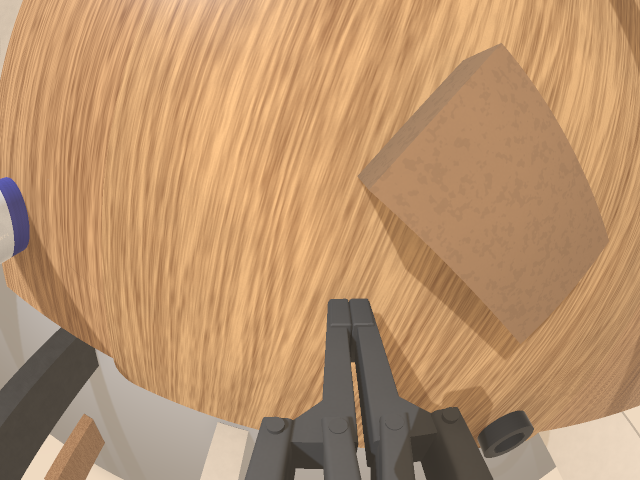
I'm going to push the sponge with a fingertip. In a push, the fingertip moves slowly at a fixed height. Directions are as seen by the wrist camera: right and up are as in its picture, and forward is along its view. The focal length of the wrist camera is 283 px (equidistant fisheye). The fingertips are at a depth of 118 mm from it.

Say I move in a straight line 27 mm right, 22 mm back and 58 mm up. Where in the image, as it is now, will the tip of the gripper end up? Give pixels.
(426, 174)

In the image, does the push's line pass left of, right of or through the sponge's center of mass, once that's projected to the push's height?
Left of it

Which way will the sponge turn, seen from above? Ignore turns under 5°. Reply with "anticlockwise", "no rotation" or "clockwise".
clockwise
